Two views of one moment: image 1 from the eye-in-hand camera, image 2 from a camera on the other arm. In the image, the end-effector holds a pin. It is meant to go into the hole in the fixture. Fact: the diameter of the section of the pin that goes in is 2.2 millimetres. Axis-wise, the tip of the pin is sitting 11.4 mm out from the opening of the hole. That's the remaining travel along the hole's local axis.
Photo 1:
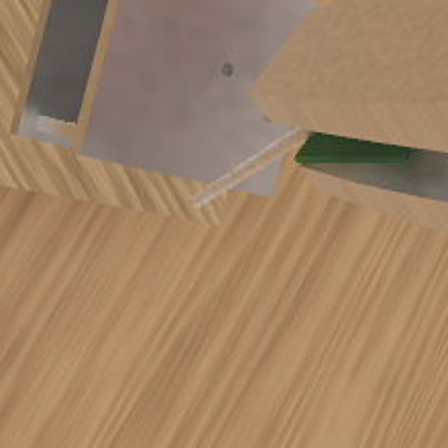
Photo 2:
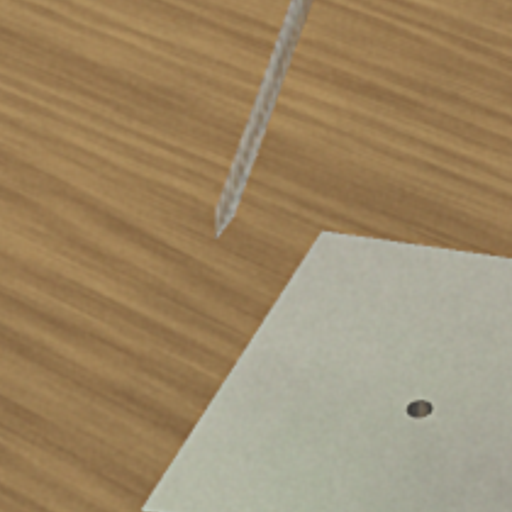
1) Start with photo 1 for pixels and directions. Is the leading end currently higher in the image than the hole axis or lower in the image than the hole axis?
Lower
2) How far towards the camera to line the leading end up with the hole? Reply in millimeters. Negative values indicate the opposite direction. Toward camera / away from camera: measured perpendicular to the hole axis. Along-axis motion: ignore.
-11
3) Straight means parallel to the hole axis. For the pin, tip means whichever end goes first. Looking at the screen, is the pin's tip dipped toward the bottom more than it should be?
Yes
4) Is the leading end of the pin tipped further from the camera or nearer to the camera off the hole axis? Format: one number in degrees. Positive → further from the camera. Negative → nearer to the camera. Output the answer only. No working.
26
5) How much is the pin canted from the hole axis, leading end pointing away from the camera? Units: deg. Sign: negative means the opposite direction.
26
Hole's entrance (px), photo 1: [227, 69]
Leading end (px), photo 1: [190, 205]
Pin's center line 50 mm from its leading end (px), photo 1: [298, 135]
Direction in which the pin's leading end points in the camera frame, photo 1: [-0.37, 0.23, 0.90]
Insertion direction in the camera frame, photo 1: [-0.68, -0.17, 0.71]
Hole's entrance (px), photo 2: [419, 409]
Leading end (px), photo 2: [215, 237]
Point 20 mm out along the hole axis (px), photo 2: [401, 266]
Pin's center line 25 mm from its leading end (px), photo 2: [289, 34]
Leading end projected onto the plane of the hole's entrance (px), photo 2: [232, 315]
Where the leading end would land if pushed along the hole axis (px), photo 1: [152, 192]
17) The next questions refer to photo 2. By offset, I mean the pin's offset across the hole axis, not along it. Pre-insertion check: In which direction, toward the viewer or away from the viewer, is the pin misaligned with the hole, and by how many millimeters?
Away from the viewer, 22 mm
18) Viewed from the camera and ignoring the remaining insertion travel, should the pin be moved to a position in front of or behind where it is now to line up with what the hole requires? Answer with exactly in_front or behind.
in_front
